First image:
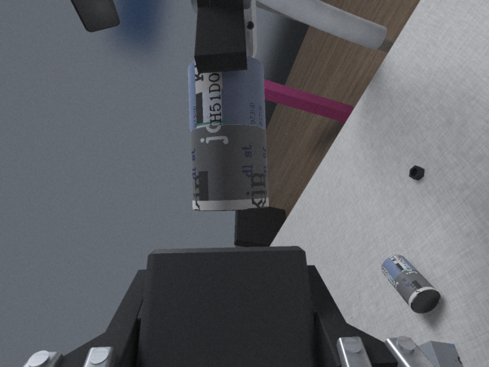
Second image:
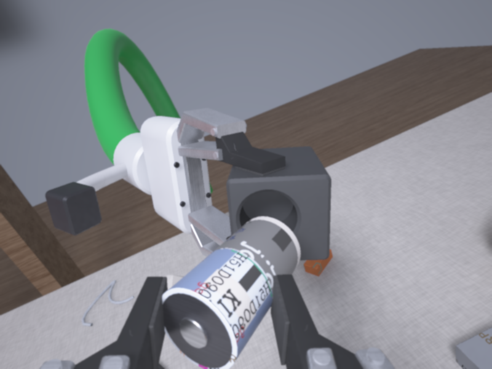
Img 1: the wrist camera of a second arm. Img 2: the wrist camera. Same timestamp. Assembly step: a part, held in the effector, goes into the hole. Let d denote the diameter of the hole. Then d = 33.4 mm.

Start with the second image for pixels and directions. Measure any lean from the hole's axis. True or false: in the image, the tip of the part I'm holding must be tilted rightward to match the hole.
False

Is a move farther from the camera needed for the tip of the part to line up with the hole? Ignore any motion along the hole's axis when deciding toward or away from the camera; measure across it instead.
No

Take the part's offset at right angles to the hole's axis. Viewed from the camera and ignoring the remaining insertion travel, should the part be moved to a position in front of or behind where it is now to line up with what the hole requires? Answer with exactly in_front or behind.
in_front
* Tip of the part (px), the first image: [230, 208]
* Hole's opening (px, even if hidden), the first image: [223, 260]
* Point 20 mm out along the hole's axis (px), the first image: [222, 213]
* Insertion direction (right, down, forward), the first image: [0.04, 0.90, -0.44]
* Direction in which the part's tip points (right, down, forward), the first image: [0.04, 1.00, -0.01]
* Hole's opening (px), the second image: [268, 219]
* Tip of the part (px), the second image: [269, 246]
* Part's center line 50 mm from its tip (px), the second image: [213, 310]
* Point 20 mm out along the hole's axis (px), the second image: [268, 237]
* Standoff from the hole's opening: 22.6 mm
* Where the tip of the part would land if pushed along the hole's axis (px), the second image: [268, 225]
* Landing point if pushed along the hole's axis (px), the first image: [231, 260]
